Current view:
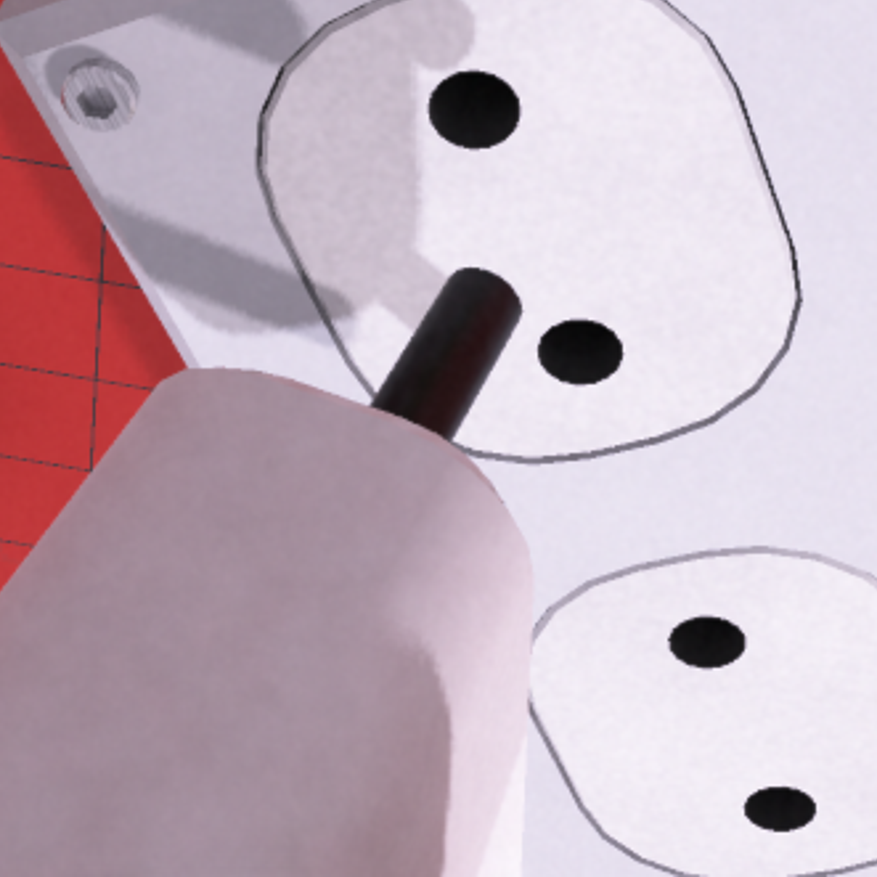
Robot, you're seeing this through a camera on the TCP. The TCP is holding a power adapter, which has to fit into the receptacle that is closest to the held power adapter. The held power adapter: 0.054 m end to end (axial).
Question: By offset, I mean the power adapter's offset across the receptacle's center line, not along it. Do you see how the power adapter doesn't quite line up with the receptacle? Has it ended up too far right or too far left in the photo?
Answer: It's ended up too far left.
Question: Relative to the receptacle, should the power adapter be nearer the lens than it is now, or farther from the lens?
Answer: Nearer
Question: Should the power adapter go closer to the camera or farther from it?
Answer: Closer
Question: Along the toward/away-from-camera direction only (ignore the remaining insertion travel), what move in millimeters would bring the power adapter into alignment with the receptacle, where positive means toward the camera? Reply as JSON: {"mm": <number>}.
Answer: {"mm": 4.8}
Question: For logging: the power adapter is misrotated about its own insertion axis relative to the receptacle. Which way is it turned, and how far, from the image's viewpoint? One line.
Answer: clockwise 23 degrees
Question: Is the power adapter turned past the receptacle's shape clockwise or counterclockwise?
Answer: clockwise
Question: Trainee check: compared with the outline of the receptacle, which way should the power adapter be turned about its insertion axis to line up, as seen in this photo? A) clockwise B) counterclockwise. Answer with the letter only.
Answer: B
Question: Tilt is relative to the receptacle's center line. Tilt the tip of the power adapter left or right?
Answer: Left
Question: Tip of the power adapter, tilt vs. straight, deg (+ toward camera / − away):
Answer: 7°
